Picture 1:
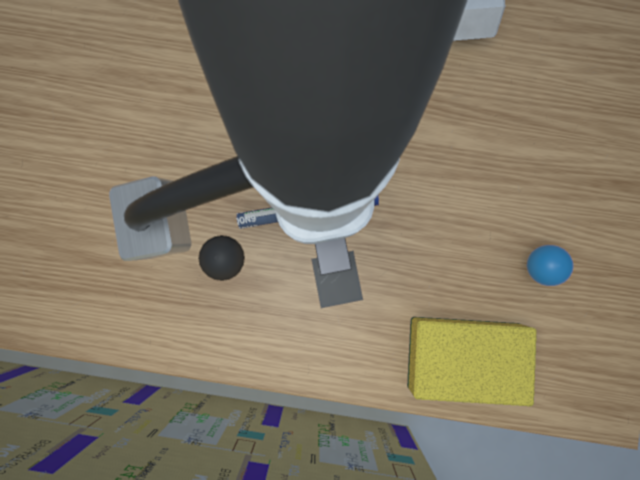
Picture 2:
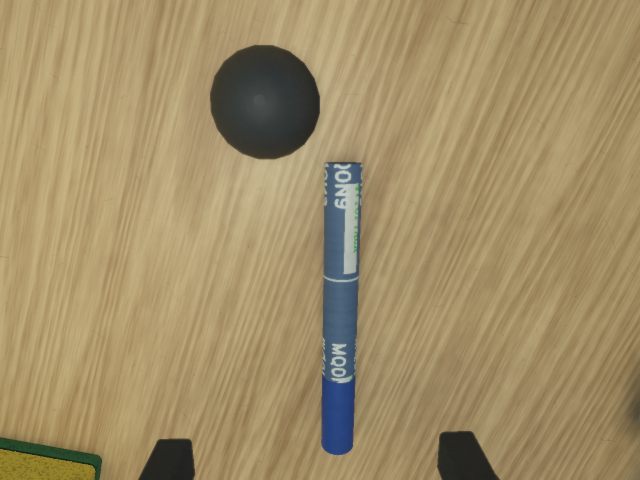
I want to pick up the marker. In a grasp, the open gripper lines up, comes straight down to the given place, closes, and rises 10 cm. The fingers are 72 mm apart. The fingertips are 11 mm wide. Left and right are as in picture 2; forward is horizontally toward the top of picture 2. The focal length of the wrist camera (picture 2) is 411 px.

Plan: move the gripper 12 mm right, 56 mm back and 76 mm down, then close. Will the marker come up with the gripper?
Yes.

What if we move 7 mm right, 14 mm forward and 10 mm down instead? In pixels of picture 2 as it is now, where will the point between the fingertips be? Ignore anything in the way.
(337, 391)

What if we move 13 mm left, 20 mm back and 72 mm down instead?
(287, 375)

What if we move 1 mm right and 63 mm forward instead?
(318, 247)

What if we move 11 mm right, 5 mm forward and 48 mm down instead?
(343, 354)

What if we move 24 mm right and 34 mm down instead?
(377, 384)

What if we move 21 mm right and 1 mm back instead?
(388, 455)
